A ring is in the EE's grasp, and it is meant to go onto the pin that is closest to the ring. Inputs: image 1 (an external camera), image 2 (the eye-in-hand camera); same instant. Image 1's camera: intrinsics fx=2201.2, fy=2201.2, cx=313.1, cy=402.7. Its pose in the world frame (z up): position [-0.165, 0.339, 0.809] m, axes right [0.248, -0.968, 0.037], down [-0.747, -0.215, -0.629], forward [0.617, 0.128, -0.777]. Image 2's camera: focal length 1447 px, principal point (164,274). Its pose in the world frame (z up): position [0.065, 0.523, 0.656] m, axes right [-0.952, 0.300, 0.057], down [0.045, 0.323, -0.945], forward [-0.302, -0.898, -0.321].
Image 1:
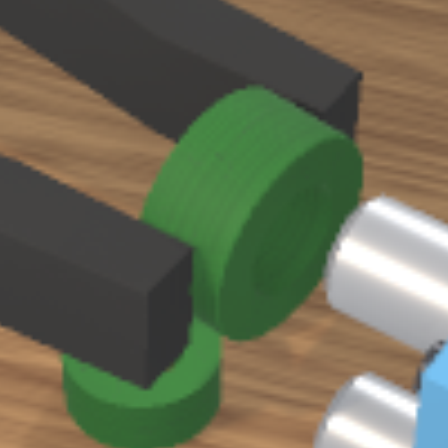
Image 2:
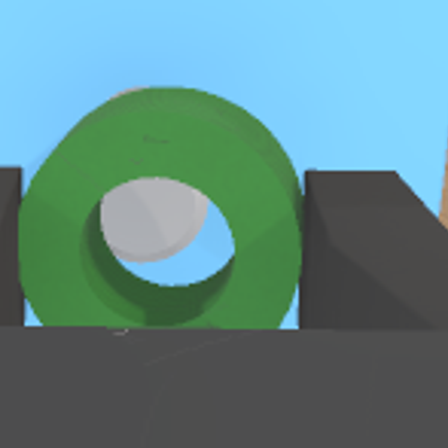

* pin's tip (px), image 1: (350,247)
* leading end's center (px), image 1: (292,241)
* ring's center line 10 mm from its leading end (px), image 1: (230,202)
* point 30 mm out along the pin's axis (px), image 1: (149,150)
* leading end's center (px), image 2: (171,217)
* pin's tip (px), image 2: (141,203)
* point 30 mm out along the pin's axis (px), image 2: (135,291)
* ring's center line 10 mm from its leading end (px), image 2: (160,244)
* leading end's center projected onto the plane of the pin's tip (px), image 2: (171,201)
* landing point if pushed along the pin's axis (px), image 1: (335,262)
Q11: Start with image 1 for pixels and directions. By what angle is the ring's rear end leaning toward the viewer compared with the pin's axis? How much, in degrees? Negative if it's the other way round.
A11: -4
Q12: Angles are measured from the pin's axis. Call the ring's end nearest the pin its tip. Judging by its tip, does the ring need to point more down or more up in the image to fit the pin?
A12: up
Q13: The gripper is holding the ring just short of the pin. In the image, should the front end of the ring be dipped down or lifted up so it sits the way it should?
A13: up
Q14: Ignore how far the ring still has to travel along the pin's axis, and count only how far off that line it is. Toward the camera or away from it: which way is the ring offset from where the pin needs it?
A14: Toward
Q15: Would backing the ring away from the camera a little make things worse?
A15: No
